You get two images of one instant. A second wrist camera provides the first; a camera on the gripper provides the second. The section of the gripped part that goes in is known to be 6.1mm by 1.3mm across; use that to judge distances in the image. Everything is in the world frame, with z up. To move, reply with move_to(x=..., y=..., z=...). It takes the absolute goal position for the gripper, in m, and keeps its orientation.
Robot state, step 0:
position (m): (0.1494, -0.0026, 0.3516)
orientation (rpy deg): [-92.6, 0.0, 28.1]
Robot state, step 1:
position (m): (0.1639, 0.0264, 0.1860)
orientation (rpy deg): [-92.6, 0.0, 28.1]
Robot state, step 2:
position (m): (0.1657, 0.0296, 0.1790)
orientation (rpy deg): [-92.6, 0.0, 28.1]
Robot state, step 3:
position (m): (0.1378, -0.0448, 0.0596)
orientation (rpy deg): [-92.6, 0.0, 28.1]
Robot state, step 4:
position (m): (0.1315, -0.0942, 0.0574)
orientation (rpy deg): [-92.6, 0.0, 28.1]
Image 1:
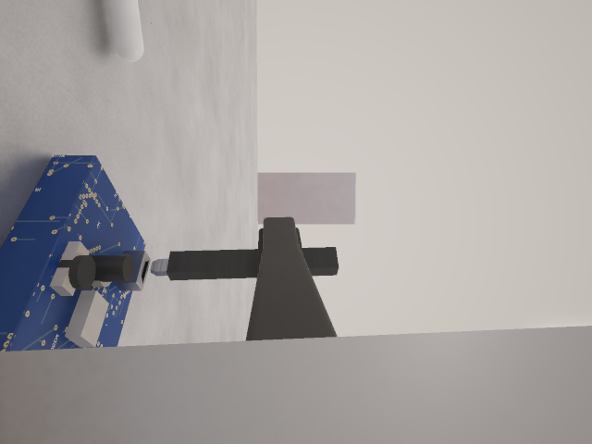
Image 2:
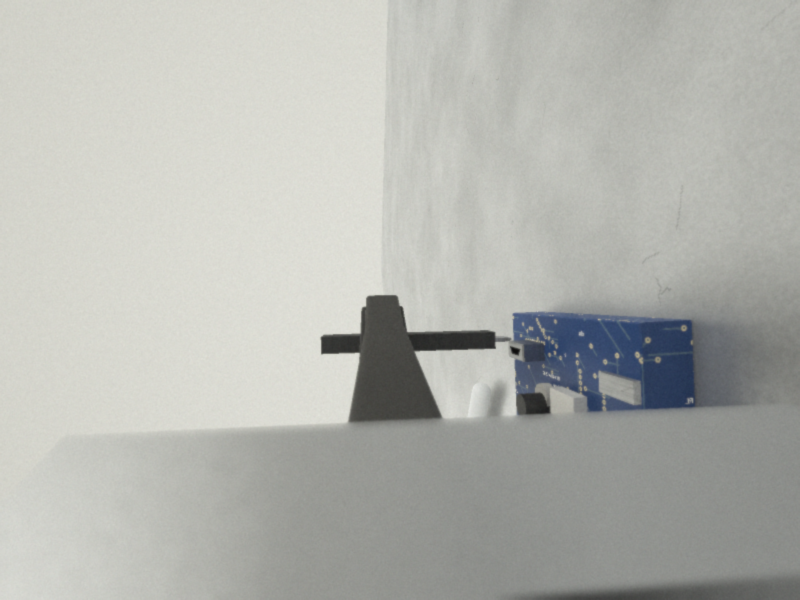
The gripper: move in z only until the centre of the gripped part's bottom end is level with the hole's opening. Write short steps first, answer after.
Now at (0.1315, -0.0942, 0.0574)
Move by (0.0000, 0.0000, -0.0002)
x: 0.1315 + 0.0000 = 0.1315
y: -0.0942 + 0.0000 = -0.0942
z: 0.0574 - 0.0002 = 0.0572
Final answer: move_to(x=0.1315, y=-0.0942, z=0.0572)
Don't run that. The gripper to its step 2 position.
move_to(x=0.1657, y=0.0296, z=0.1790)
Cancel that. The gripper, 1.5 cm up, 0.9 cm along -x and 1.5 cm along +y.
move_to(x=0.1225, y=-0.0792, z=0.0724)
